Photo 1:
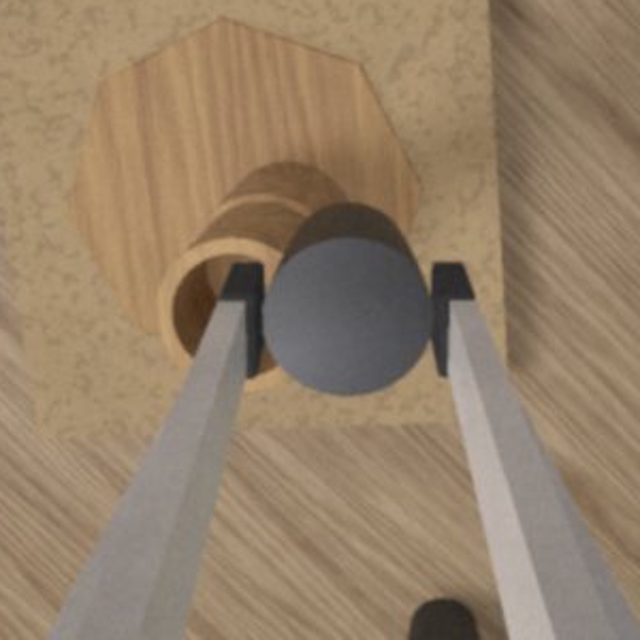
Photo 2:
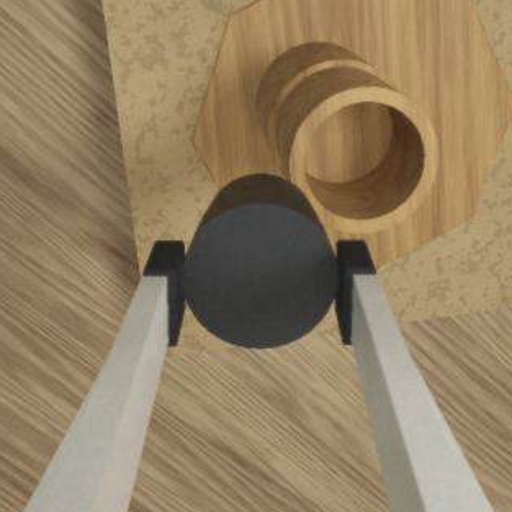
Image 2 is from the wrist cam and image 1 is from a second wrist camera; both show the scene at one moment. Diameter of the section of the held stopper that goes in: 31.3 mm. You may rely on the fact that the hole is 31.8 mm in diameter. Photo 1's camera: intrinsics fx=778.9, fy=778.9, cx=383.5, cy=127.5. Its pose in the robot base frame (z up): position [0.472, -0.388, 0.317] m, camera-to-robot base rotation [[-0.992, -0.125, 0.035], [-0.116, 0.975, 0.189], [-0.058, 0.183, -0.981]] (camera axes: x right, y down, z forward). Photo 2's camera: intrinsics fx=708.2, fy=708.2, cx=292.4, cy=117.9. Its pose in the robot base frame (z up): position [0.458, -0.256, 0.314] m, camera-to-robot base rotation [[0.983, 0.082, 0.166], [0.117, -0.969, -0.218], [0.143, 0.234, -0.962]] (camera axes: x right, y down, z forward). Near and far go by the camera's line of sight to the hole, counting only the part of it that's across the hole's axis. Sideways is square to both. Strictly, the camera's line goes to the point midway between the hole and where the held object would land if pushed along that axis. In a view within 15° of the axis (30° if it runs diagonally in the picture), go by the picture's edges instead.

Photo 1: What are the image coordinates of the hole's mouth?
(236, 316)
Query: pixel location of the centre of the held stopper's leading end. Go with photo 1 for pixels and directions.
(348, 259)
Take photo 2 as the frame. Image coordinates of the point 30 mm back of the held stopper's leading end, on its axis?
(260, 276)
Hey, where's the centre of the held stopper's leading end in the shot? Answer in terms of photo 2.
(260, 226)
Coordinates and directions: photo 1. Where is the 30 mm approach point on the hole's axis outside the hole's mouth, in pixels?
(200, 379)
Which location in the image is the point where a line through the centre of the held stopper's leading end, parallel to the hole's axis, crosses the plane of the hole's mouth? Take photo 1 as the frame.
(349, 257)
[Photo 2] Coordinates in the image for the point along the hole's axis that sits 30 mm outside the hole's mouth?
(398, 202)
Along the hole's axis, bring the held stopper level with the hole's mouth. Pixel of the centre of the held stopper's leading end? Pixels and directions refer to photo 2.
(260, 223)
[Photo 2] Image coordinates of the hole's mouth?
(365, 162)
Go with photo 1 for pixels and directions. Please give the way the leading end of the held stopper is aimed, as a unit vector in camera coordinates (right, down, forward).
[-0.04, -0.21, 0.98]
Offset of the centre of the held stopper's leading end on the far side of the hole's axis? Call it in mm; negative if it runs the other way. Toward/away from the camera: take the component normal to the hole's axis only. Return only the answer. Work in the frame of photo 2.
2.0
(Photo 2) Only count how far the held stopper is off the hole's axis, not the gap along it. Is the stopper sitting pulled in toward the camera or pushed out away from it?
Pushed out away from the camera, 2.0 mm.
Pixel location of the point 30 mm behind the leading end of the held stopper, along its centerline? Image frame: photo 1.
(348, 317)
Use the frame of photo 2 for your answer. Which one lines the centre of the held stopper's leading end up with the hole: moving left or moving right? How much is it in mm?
right, 31.2 mm
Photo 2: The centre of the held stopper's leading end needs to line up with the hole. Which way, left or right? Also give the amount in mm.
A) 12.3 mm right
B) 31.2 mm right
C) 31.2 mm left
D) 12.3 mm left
B
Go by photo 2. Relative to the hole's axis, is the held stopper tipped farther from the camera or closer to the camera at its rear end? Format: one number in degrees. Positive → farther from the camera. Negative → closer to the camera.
-4
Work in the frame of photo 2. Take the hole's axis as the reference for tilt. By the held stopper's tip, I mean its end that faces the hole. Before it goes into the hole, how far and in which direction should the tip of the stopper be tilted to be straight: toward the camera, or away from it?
4° toward the camera
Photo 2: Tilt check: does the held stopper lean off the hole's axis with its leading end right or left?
right
